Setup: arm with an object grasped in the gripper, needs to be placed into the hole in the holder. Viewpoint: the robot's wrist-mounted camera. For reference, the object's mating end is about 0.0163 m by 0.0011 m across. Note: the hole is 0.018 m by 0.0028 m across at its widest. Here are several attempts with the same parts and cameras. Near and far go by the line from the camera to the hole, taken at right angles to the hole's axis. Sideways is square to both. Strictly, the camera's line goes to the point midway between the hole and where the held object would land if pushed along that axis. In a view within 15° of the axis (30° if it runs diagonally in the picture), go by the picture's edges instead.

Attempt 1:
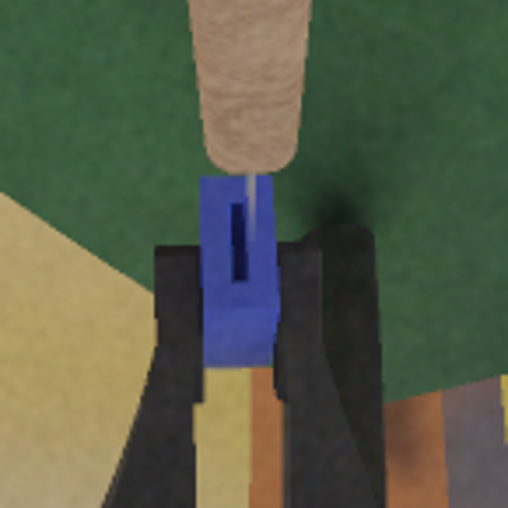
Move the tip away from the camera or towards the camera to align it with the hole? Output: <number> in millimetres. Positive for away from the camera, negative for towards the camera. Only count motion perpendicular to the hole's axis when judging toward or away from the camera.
-2.3

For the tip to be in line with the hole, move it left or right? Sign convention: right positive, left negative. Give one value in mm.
-2.0

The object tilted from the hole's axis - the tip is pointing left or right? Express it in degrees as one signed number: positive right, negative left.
1

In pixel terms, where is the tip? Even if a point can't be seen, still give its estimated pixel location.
(250, 210)

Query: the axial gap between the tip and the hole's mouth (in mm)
10.7 mm

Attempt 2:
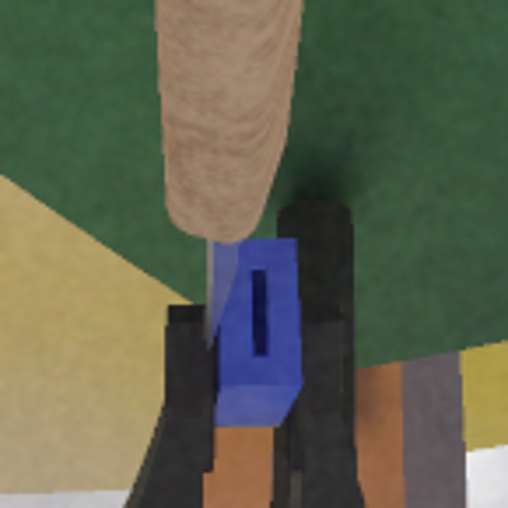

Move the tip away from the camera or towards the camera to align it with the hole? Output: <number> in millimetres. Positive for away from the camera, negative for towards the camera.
2.2

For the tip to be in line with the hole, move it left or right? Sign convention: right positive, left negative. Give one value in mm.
7.1

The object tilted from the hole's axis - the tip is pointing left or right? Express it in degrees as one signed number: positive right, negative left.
3

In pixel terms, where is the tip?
(221, 312)

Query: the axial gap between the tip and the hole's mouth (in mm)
0.4 mm

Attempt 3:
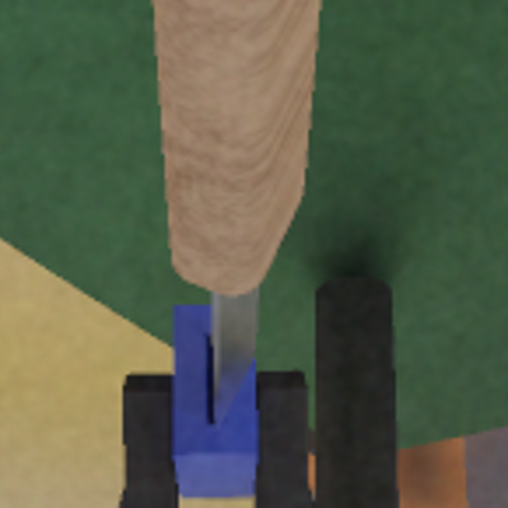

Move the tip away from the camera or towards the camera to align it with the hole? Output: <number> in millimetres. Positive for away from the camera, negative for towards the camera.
3.4

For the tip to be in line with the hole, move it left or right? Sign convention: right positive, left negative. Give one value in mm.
-3.8

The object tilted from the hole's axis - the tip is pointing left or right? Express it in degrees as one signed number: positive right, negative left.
0

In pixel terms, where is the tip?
(235, 393)

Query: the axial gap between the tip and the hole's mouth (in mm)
0.8 mm

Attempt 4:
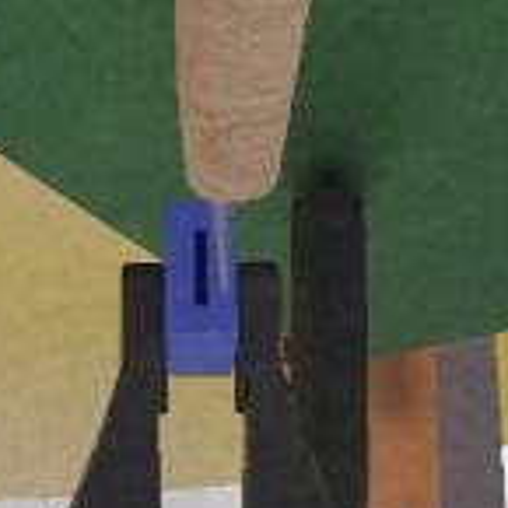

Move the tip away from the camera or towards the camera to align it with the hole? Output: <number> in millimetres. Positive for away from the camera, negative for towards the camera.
5.4

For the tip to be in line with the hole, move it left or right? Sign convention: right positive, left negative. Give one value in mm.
-3.6

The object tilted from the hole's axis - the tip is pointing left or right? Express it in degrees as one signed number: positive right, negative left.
0

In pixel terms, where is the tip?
(218, 252)

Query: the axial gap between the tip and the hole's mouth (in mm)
23.7 mm

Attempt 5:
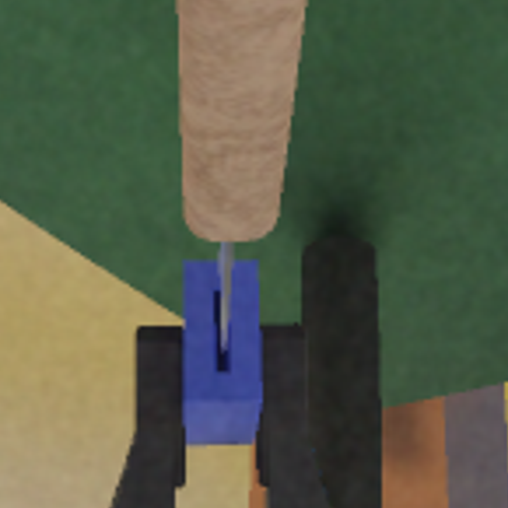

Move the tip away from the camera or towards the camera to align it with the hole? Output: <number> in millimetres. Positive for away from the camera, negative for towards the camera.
0.0

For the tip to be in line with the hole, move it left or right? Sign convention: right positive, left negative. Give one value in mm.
0.0

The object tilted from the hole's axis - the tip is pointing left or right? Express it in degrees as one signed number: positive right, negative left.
0

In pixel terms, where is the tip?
(222, 312)

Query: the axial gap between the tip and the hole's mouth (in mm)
10.9 mm

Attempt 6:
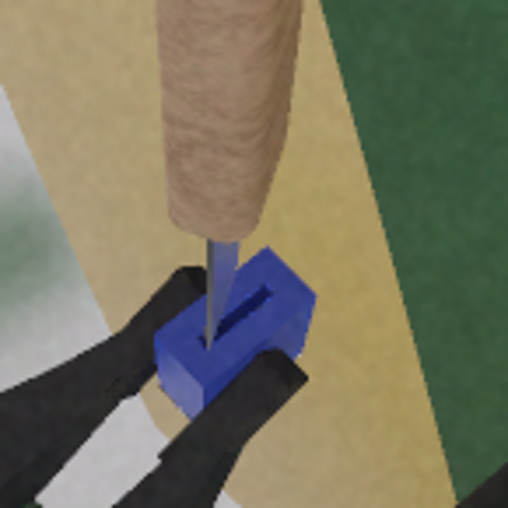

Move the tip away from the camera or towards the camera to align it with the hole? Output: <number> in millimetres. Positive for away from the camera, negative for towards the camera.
3.4

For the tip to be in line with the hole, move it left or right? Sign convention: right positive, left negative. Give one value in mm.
2.9

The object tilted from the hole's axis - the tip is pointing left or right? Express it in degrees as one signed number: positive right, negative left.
0

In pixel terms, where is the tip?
(221, 312)

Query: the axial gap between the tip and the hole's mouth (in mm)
11.5 mm

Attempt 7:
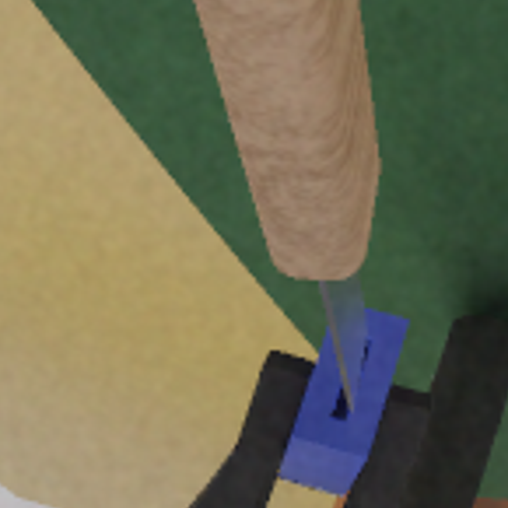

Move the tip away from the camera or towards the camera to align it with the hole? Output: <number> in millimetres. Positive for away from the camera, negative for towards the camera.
2.2

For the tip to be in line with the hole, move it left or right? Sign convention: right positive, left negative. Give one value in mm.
-0.9

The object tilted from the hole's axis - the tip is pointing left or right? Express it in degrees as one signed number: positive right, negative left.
12

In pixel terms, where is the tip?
(359, 371)

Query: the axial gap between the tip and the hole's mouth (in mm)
11.5 mm

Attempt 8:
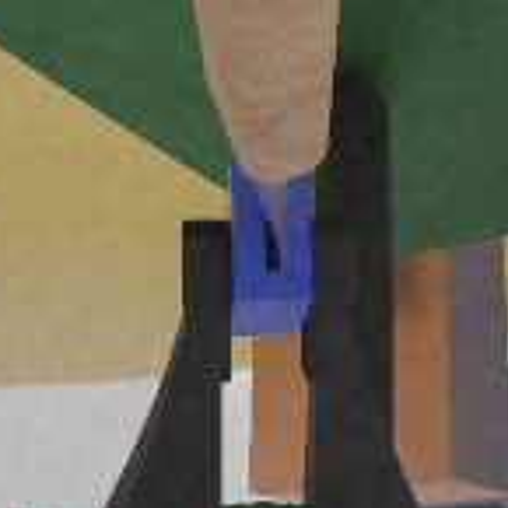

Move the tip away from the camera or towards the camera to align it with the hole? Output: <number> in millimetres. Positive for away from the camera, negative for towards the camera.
-0.3

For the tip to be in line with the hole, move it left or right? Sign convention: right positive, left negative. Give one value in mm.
0.1

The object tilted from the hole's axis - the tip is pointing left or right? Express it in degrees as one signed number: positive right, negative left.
4

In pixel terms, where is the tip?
(271, 223)

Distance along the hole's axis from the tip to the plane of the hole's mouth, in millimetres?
Can't tell exactly from this far: probably 0 to 13 mm. A closer look would settle it.
